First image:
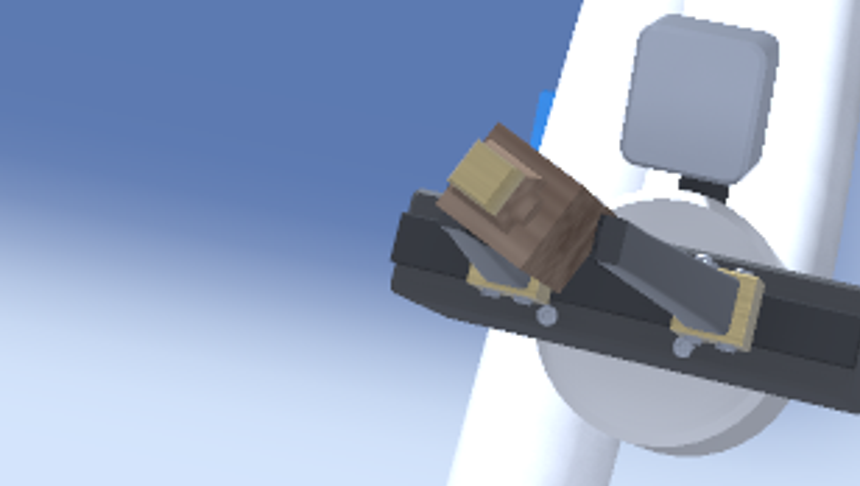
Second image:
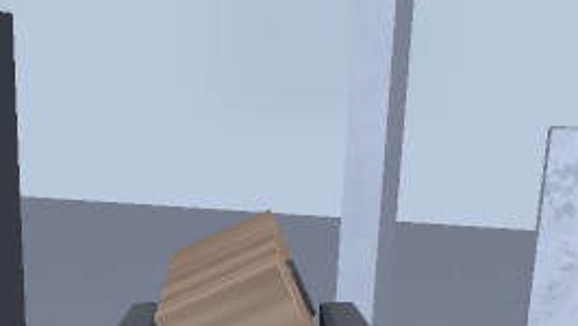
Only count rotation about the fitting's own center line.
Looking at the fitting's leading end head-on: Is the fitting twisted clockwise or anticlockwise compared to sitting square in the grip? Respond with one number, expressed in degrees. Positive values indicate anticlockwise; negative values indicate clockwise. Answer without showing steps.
-24
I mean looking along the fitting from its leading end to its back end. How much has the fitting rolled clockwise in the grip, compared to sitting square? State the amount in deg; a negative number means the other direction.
24
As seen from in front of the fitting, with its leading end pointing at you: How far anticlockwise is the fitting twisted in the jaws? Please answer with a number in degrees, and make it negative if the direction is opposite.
-24
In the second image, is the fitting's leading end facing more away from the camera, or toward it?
Away
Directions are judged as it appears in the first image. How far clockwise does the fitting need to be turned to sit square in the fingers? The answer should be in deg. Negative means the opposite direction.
-24
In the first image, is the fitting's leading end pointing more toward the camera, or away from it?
Toward
